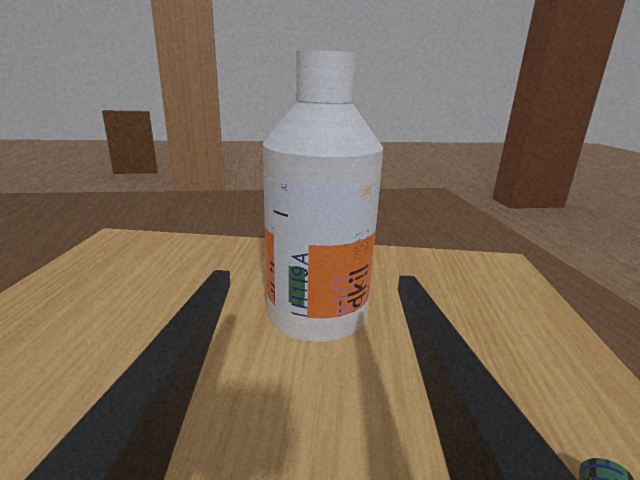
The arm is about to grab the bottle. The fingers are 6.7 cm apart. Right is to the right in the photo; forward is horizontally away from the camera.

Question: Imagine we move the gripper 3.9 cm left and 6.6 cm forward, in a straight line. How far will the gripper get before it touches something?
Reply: About 4.5 cm
